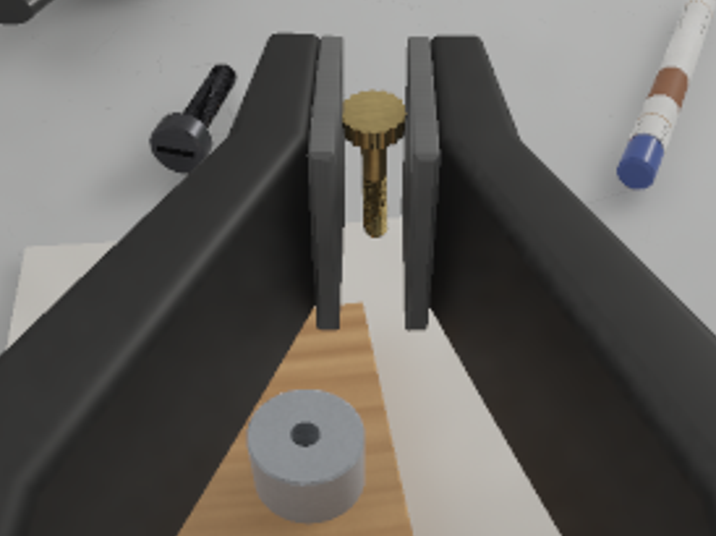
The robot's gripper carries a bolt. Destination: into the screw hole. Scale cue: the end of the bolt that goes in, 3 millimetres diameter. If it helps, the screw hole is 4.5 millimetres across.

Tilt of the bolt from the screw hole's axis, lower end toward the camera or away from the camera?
Away
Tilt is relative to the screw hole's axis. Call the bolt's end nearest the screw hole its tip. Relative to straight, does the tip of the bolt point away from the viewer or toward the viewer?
away
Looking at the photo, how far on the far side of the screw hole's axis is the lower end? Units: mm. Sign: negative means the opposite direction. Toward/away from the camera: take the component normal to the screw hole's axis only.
+4.8
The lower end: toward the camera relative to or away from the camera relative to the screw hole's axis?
Away
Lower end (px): (375, 229)
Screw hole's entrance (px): (305, 434)
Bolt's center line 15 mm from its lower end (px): (373, 140)
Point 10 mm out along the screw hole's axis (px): (301, 396)
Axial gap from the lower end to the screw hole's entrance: 38.1 mm
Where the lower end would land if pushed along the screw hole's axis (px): (373, 406)
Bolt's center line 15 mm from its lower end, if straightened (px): (376, 132)
